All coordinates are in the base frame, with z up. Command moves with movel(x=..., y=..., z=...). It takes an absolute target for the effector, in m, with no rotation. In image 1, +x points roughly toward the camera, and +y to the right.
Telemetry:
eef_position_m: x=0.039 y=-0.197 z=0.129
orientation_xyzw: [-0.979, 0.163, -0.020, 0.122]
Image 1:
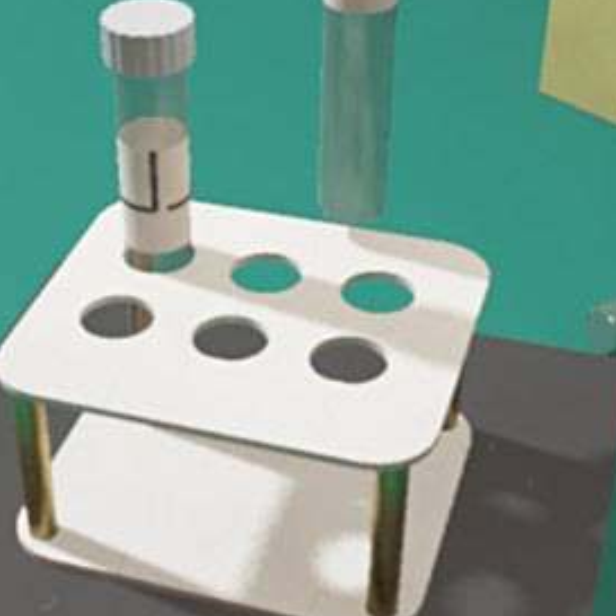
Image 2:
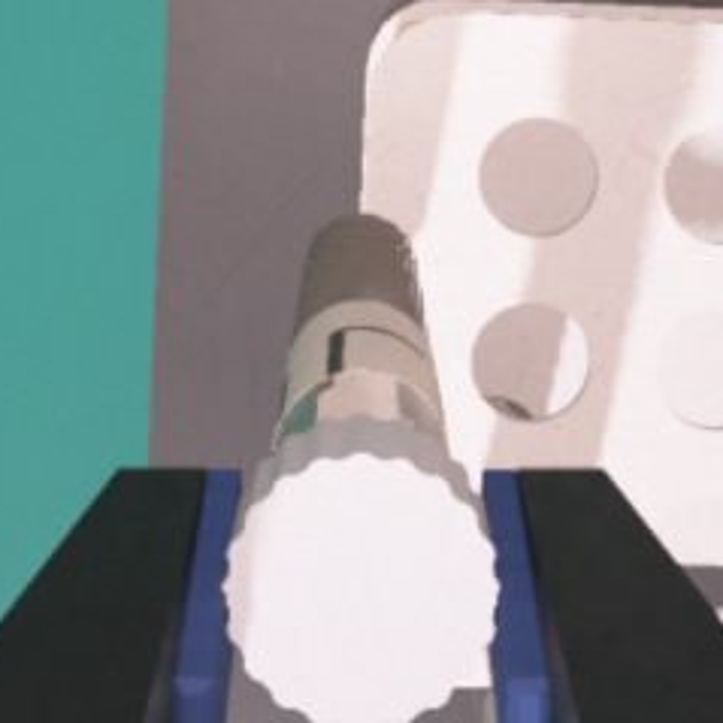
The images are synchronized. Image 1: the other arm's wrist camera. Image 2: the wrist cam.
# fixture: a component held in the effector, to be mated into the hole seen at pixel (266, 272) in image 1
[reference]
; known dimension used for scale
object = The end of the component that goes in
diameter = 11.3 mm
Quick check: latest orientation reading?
[-0.979, 0.163, -0.020, 0.122]

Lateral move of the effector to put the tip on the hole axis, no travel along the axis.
movel(x=0.052, y=-0.212, z=0.129)

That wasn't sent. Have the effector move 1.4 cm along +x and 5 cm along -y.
movel(x=0.053, y=-0.247, z=0.129)
